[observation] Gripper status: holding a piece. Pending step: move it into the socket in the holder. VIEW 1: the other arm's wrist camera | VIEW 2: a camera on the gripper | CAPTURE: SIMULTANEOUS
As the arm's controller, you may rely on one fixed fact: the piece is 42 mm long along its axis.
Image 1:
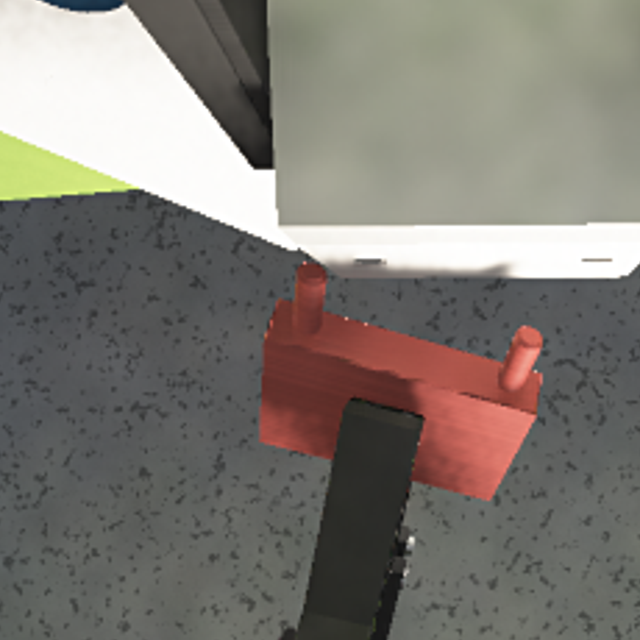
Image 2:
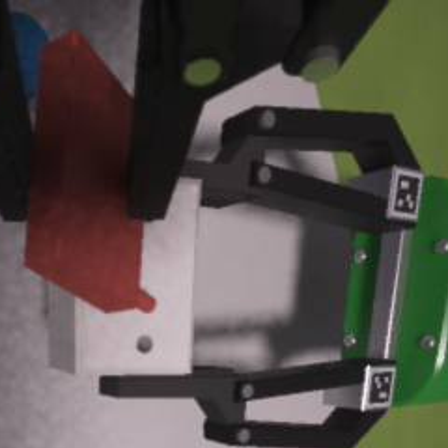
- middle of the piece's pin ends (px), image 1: (424, 304)
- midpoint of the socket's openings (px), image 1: (483, 260)
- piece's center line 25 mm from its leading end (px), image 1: (396, 402)
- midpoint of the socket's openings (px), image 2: (146, 280)
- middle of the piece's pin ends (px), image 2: (154, 241)
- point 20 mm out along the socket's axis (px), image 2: (179, 273)
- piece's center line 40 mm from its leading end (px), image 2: (54, 152)
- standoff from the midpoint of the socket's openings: 6.0 mm
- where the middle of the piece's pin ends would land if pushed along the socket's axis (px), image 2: (145, 244)
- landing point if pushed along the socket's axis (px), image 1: (423, 261)
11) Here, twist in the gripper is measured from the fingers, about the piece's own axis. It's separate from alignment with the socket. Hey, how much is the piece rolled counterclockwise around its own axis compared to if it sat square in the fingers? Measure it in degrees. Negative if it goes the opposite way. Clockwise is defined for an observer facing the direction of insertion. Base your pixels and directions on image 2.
-5
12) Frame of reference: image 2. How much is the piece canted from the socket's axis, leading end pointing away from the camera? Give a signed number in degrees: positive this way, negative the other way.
49
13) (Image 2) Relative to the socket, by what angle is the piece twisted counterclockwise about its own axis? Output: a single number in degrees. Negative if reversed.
-1
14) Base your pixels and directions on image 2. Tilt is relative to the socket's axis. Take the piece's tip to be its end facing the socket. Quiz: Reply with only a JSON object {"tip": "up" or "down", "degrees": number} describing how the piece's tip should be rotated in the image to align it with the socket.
{"tip": "up", "degrees": 29}
